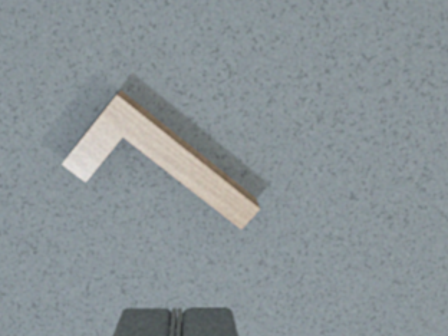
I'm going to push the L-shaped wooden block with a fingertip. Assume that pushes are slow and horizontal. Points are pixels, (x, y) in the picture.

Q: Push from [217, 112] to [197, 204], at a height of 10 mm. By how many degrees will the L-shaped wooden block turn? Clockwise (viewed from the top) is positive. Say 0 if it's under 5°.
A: 32
